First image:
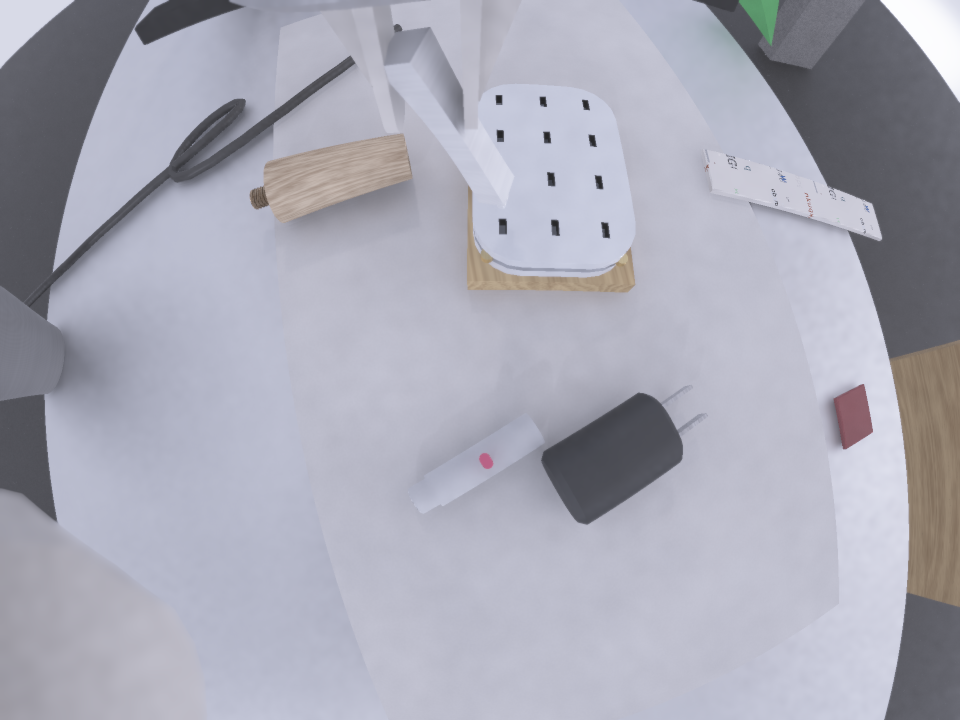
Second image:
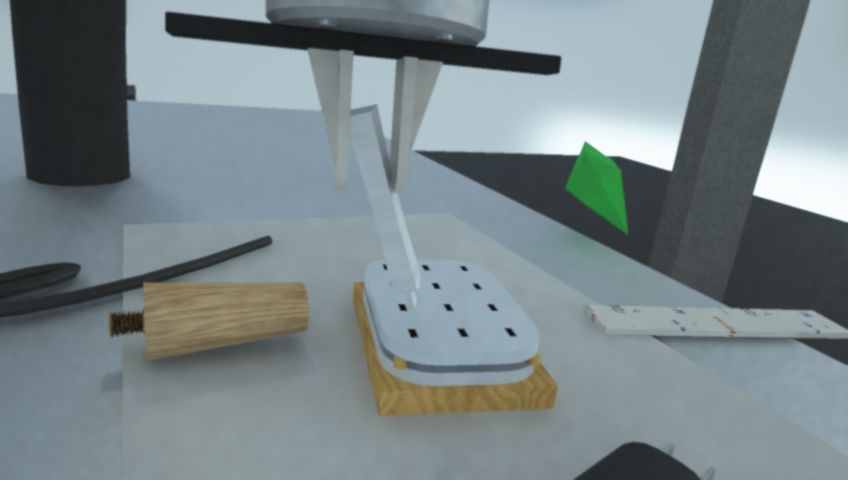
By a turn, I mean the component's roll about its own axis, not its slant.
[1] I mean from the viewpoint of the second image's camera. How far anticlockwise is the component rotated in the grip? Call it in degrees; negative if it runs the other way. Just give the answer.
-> -18

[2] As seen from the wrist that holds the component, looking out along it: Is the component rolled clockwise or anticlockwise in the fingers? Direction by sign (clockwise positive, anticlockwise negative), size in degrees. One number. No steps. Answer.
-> 18

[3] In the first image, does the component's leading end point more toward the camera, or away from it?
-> Away

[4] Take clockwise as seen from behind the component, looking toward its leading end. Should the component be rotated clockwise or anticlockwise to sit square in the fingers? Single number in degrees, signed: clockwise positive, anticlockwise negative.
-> -18

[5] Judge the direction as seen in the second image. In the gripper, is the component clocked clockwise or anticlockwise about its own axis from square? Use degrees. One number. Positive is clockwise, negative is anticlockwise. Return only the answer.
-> 18
